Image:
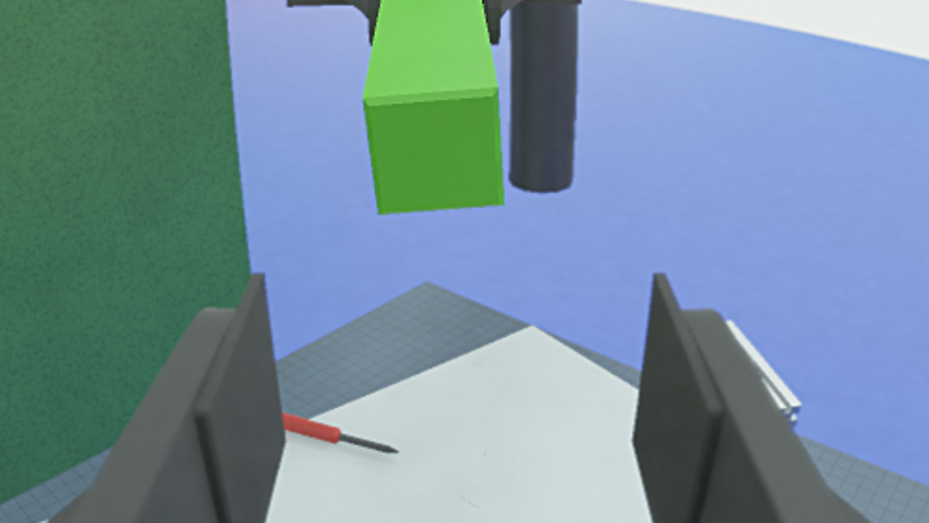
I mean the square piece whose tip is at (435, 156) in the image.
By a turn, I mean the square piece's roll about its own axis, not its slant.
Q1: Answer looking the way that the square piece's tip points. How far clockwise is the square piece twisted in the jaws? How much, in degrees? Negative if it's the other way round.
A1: +4.5
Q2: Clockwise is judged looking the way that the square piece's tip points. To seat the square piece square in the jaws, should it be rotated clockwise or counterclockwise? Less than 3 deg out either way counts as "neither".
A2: Counterclockwise
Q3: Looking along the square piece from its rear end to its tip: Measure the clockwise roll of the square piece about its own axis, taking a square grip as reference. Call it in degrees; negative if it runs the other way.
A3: +4.5
